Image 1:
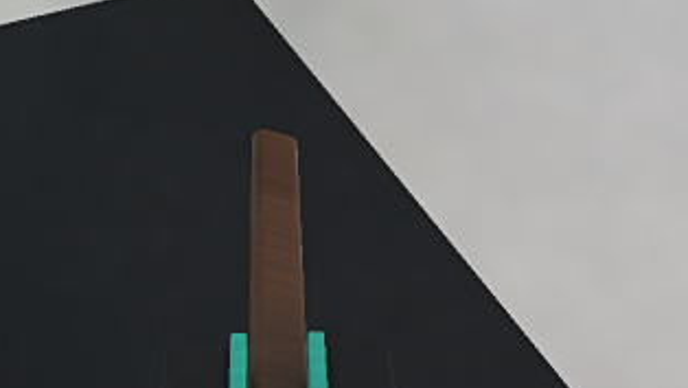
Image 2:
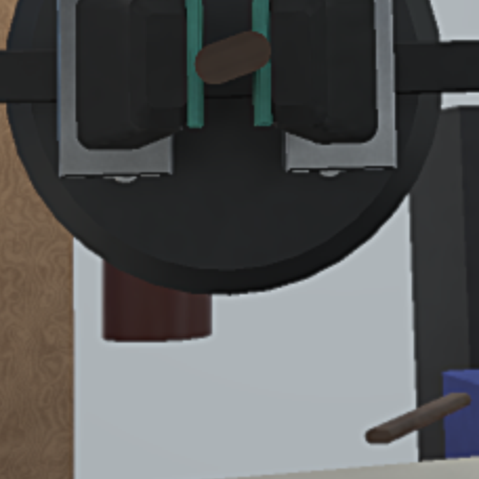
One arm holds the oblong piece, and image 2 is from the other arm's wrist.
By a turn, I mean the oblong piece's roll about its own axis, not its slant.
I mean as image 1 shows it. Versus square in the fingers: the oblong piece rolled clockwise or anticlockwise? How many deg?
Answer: Clockwise, 19°

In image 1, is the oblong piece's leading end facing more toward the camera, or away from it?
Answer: Away
